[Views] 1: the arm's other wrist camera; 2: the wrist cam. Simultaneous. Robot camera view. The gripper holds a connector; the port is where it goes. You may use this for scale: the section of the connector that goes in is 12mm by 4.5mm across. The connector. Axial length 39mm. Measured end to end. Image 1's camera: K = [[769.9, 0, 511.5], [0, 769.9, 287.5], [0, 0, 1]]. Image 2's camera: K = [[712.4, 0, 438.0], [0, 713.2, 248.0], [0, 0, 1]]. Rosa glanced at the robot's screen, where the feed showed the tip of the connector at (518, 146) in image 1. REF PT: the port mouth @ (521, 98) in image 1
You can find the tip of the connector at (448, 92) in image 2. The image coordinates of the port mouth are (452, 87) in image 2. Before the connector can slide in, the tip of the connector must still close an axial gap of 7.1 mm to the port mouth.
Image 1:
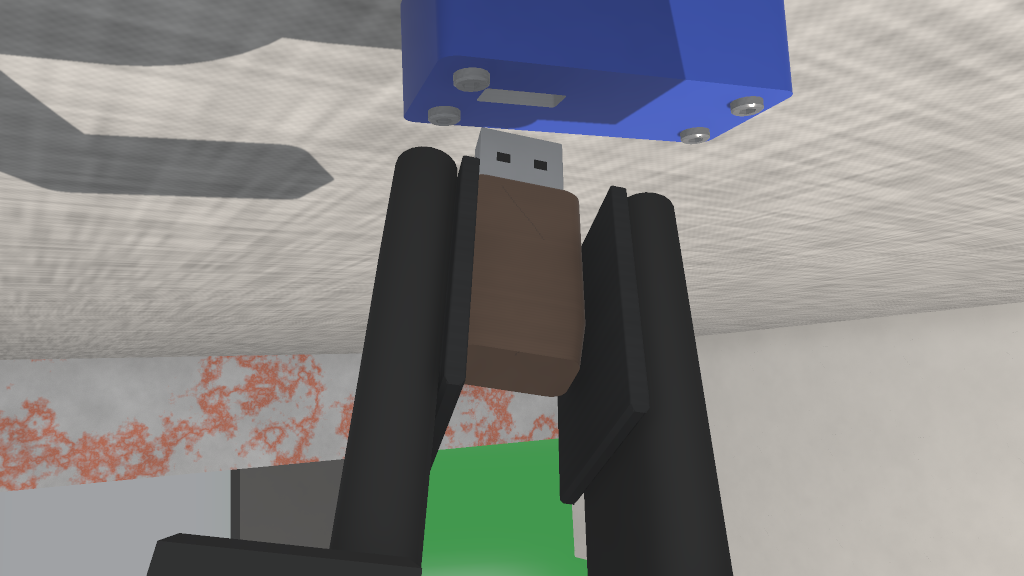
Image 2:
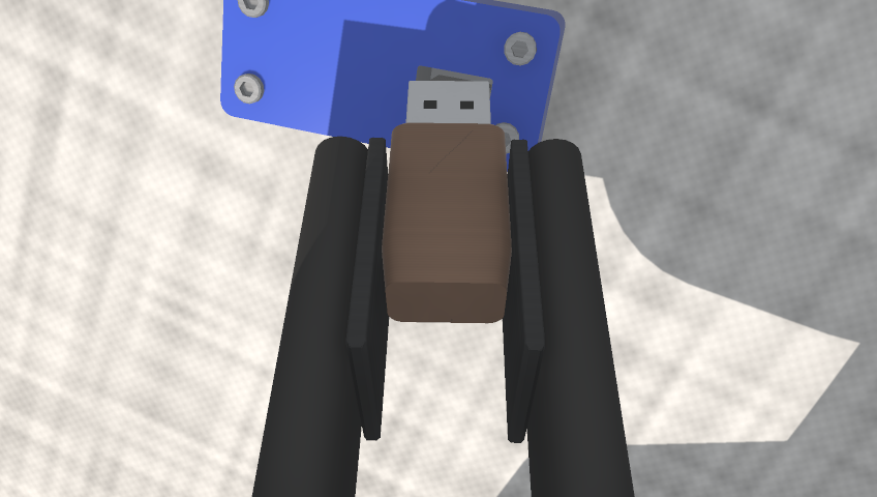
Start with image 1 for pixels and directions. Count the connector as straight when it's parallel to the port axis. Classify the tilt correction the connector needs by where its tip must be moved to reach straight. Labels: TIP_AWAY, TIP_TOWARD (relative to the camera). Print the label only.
TIP_TOWARD
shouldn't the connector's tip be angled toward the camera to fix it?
yes
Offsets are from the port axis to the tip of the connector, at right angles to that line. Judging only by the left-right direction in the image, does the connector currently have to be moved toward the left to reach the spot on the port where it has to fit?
No
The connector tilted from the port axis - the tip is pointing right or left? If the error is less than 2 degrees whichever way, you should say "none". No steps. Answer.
Right
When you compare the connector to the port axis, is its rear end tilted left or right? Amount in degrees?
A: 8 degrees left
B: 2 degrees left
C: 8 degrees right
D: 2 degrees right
B
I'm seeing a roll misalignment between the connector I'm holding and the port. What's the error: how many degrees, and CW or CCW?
5° CCW
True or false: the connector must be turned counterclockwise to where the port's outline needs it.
False
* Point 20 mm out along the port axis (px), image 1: (528, 232)
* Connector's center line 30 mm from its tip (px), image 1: (515, 310)
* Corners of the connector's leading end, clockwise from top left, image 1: (481, 125), (562, 143), (553, 165), (474, 149)
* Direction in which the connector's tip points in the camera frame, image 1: [0.02, -0.78, 0.63]
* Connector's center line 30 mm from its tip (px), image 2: (446, 245)
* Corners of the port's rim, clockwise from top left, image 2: (417, 65), (493, 79), (488, 109), (413, 95)
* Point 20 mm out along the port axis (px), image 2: (425, 107)
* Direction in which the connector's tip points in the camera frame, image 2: [0.02, -0.78, 0.63]
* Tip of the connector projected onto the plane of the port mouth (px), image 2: (457, 85)
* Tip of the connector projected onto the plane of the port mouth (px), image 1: (516, 98)
